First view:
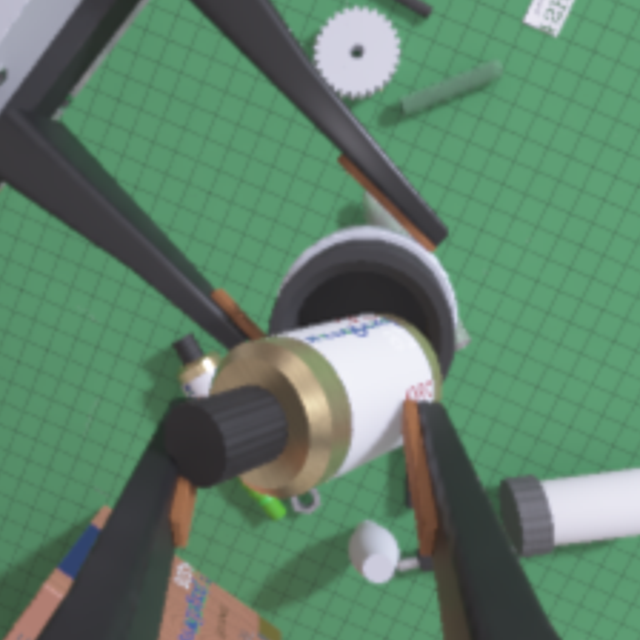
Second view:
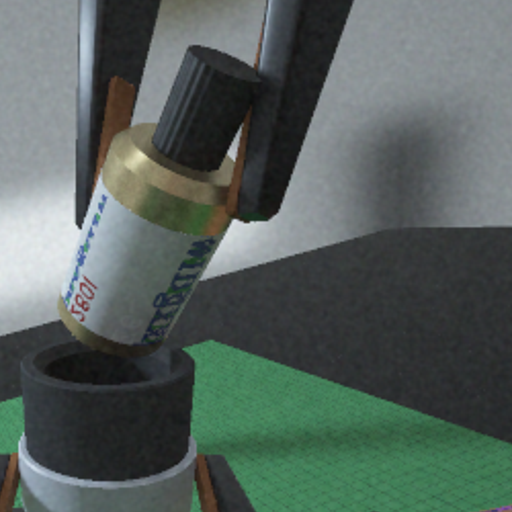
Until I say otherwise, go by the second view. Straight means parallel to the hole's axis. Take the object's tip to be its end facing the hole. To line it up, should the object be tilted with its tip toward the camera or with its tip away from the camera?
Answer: Tilt it 24° with its tip toward the camera.

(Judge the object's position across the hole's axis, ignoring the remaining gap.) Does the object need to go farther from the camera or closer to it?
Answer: Closer to the camera, by 7.1 mm.

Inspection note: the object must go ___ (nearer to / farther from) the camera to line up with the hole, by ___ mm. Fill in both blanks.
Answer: Nearer to, 7.1 mm

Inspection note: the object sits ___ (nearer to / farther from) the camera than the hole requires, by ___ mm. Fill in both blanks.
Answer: Farther from, 7.1 mm

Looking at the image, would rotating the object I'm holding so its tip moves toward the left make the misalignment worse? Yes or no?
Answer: Yes

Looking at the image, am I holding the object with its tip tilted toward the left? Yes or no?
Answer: Yes

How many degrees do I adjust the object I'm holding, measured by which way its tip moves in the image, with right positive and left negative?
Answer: 19°
